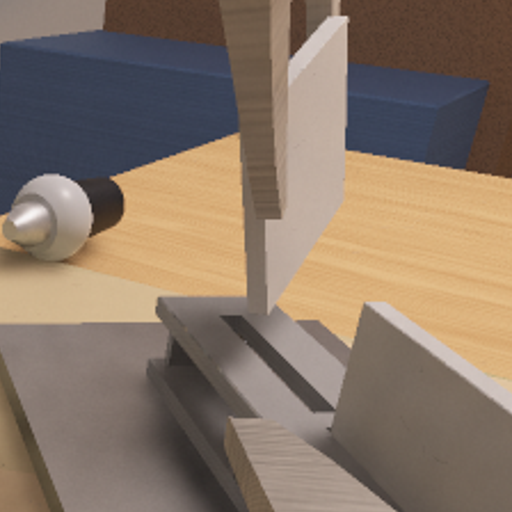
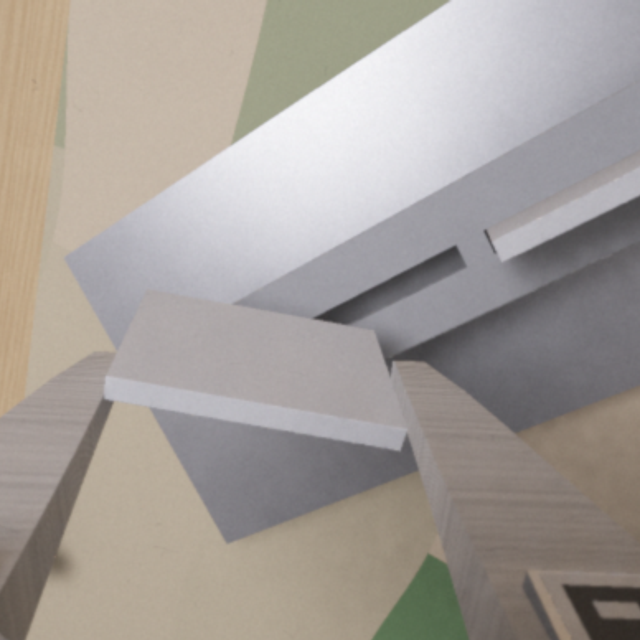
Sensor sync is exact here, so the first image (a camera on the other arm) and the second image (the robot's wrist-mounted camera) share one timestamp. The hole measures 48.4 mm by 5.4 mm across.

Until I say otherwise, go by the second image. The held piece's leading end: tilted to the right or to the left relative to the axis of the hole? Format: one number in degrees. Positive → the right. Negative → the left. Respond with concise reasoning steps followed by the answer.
Leading end at x=259, y=318
30 mm back along its center line: x=257, y=384
If it were straight, that would be at x=210, y=352
The difference has a component of 44.1 px to the right
At about 5.73 px/mm, that's 44.1 / 5.73 = 7.7 mm
Its rear end leans asin(7.7 / 30) = 15° that way, so its leading end points to the left
Answer: -15

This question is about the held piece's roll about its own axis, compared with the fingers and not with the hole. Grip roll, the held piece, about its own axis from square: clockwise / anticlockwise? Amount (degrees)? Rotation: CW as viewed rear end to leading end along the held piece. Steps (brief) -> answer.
Across its leading end, its midline runs from x=146, y=297 to x=371, y=339
Square in the fingers, that would run from x=145, y=315 to x=374, y=322
So it's rolled about 9° clockwise
Answer: 9° clockwise

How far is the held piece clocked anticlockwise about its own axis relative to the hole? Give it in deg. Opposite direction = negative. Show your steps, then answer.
Across its leading end, its midline runs from x=146, y=297 to x=371, y=339
Matched to the hole, that would run from x=165, y=371 to x=362, y=260
So it's rolled about 42° clockwise
Answer: -42

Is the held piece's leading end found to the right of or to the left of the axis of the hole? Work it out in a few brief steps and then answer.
Leading end at x=259, y=318, hole at x=357, y=308
Gap along the axis ≈ 17.2 mm
Pushed straight in, it lands at x=280, y=304
Its miss has a component of 77.6 px to the left
Scale that way ≈ 4.39 px/mm
Offset = 77.6 / 4.39 = 17.7 mm
Answer: Left

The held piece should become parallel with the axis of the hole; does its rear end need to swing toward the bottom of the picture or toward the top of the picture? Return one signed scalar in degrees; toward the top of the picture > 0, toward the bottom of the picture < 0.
10

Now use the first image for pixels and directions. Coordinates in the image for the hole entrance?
x=272, y=359

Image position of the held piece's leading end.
x=298, y=253

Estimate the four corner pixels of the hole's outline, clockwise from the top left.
x=218, y=315, x=241, y=315, x=338, y=412, x=311, y=413

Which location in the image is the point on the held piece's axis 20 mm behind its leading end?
x=298, y=165

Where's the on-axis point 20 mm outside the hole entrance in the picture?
x=292, y=265

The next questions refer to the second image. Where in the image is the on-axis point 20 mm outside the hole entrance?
x=343, y=326

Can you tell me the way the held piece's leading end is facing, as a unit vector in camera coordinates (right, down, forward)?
[0.03, -0.47, 0.88]

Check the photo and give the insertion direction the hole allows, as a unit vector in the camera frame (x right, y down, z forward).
[0.29, -0.29, 0.91]

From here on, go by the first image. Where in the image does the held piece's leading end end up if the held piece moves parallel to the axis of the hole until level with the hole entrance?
x=282, y=329

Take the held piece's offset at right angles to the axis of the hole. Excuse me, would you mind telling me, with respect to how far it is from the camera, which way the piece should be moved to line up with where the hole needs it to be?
Nearer the camera

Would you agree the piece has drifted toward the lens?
No

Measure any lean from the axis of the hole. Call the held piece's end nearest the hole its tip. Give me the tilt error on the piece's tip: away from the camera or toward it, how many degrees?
Away from the camera, 15°
